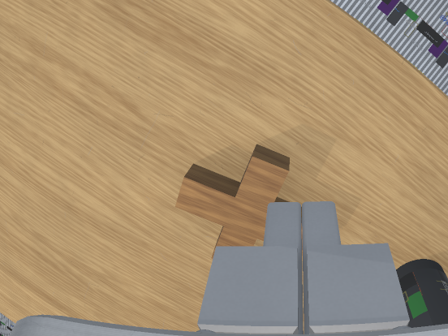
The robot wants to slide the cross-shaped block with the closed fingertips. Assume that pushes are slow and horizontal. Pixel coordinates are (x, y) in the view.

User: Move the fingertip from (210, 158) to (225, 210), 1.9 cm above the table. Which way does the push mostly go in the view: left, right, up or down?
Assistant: down

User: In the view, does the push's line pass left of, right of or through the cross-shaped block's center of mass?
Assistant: Left of it

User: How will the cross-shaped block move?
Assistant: It slides, and turns counterclockwise by about 30° (seen from above).
